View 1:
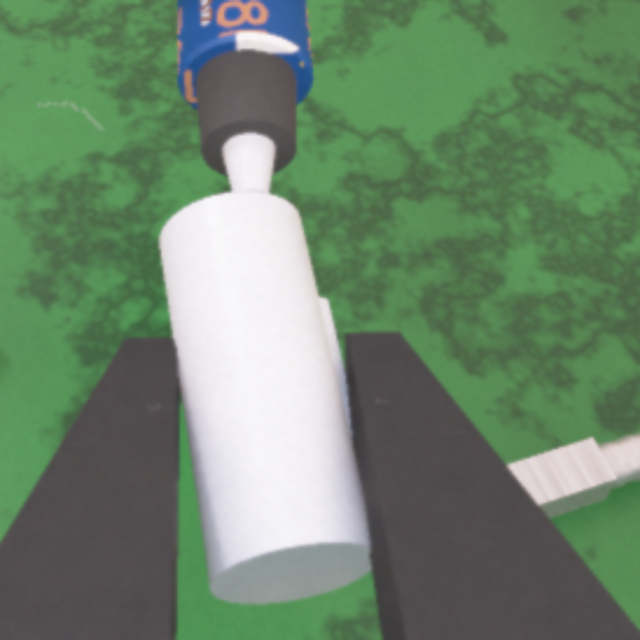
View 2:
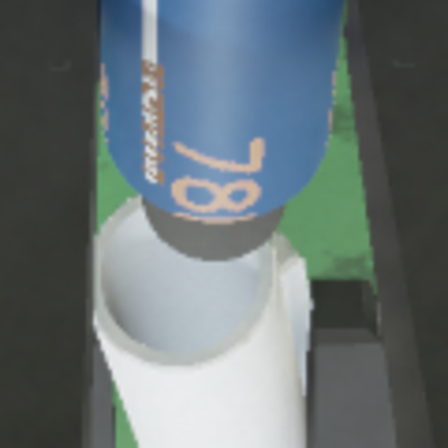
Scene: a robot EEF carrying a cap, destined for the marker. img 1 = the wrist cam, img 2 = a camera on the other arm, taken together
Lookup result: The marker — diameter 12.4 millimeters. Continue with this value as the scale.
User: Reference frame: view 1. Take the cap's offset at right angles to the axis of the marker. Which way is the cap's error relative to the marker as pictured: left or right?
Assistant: Left

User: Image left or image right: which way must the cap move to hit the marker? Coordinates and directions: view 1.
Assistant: Image right

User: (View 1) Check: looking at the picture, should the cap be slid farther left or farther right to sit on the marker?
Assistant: Farther right

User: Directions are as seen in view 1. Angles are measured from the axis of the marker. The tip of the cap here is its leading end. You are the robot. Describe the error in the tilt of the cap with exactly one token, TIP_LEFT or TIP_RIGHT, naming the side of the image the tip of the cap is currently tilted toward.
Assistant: TIP_LEFT

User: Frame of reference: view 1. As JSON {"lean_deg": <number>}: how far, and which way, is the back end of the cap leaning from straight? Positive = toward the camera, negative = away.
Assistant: {"lean_deg": -3}
